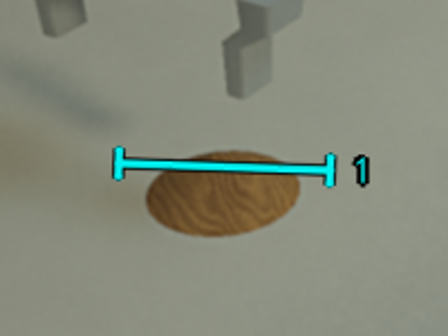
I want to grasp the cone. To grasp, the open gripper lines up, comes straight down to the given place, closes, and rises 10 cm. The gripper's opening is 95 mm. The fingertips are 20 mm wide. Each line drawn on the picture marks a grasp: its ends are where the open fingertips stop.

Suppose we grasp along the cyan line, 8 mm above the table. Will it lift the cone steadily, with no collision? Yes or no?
No
